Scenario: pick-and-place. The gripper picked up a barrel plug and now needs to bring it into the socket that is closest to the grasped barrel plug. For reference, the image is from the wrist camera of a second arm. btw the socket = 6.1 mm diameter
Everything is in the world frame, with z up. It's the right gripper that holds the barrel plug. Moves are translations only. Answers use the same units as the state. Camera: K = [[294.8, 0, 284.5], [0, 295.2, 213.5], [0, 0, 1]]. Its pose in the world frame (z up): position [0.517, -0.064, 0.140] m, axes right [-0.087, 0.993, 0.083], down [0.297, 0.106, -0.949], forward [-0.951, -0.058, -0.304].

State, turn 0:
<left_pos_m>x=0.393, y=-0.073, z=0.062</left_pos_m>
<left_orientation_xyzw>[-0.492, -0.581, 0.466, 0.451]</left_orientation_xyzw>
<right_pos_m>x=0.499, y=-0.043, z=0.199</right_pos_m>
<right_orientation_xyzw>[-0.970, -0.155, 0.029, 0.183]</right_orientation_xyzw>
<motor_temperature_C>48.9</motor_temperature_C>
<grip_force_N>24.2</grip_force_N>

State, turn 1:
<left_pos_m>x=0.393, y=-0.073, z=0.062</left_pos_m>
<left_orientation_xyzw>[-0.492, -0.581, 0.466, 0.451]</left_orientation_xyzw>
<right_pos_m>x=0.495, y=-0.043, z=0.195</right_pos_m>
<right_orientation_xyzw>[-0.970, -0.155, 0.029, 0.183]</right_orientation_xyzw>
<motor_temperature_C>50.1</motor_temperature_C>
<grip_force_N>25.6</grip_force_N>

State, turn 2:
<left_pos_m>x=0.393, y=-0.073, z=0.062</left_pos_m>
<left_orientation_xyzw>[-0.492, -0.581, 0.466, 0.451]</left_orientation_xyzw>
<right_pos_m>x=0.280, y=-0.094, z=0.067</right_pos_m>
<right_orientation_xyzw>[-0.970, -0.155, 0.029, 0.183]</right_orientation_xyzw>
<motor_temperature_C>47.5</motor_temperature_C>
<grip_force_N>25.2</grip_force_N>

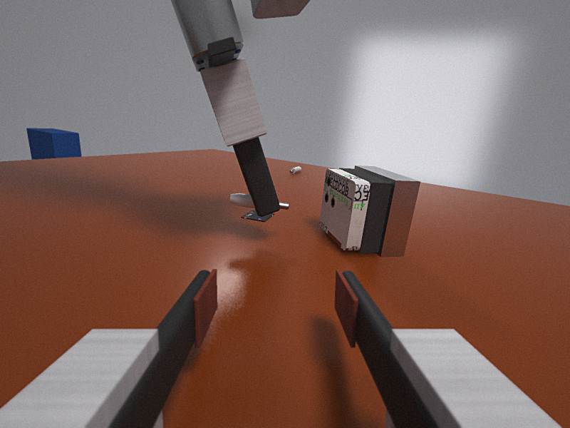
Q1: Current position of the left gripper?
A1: x=0.393, y=-0.073, z=0.062
